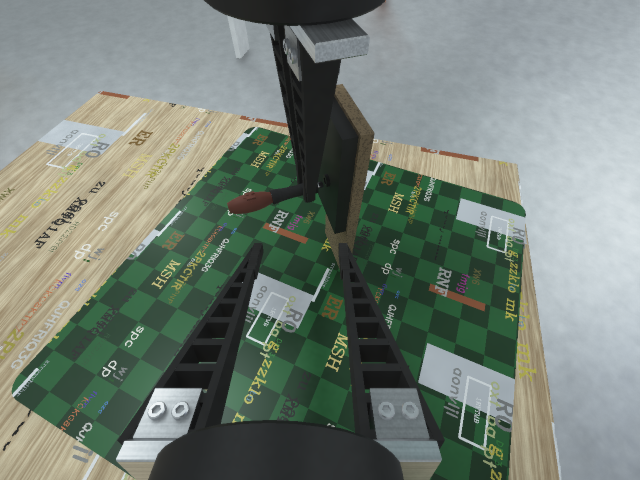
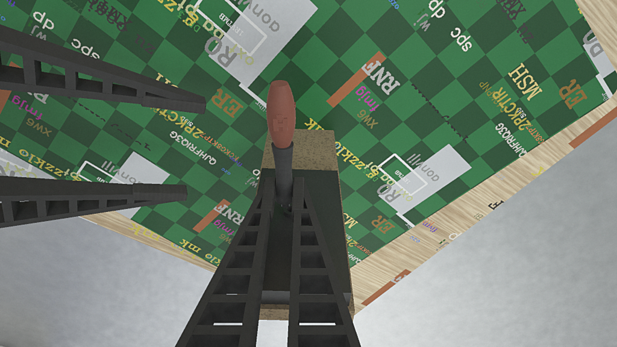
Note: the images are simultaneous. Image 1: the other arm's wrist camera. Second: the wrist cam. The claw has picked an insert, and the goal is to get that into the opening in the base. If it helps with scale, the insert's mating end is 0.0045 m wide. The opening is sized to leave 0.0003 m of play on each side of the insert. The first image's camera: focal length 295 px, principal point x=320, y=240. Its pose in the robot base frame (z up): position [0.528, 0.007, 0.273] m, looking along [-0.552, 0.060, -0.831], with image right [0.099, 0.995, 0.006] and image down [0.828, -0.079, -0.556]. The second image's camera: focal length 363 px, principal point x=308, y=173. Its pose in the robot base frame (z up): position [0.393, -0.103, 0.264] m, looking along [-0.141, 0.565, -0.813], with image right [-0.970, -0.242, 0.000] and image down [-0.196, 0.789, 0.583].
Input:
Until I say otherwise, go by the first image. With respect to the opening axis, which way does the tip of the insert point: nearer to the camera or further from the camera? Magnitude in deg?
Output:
Further, 2°
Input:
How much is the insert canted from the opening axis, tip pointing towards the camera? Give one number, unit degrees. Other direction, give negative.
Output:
-2
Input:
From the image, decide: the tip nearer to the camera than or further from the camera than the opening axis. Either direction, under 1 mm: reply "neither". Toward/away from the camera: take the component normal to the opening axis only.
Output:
Nearer
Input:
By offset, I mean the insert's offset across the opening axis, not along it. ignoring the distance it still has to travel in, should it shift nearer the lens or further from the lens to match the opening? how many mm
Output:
further from the lens, 2.9 mm
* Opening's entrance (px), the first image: x=324, y=180
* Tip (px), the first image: x=322, y=184
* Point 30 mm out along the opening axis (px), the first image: x=285, y=189
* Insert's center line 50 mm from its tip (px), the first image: x=255, y=201
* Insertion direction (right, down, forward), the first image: [0.95, -0.24, 0.17]
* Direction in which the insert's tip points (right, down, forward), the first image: [0.94, -0.28, 0.19]
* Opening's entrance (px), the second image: x=291, y=208
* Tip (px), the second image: x=285, y=205
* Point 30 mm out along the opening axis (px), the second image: x=292, y=163
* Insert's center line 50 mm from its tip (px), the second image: x=281, y=122
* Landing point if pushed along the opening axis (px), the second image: x=285, y=209
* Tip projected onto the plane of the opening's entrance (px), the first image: x=326, y=183
